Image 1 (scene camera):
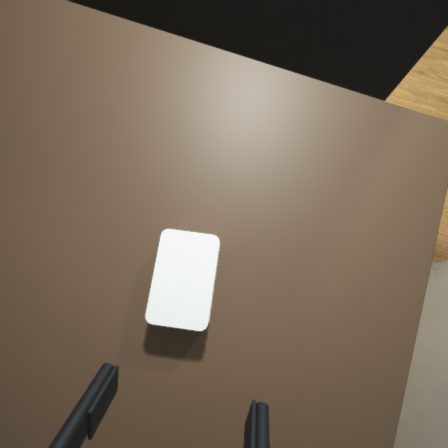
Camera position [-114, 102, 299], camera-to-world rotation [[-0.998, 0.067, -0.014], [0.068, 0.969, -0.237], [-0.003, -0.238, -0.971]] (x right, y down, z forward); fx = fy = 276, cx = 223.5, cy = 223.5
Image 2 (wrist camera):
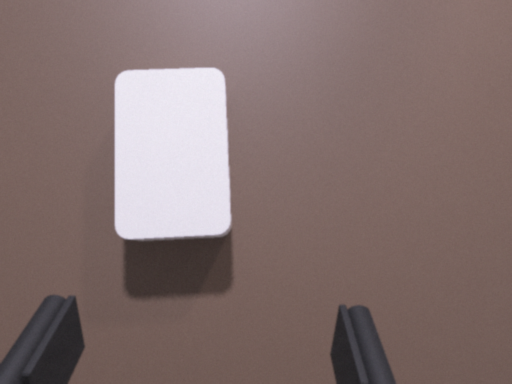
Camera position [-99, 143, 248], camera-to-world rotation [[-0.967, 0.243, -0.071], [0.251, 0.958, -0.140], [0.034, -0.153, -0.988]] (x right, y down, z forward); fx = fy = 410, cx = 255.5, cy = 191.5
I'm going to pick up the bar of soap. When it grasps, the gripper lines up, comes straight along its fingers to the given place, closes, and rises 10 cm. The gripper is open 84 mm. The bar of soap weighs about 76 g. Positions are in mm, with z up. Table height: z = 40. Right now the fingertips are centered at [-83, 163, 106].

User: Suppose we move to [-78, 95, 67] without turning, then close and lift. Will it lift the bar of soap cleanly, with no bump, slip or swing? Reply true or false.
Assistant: true

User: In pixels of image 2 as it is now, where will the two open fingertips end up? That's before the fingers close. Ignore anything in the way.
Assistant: [74, 159] and [261, 167]

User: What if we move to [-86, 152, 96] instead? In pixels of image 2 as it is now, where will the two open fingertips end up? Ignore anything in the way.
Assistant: [94, 283] and [327, 291]

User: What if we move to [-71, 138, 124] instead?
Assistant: [0, 256] and [285, 267]

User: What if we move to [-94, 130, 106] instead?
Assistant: [93, 216] and [336, 225]

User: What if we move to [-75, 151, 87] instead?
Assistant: [73, 287] and [294, 294]
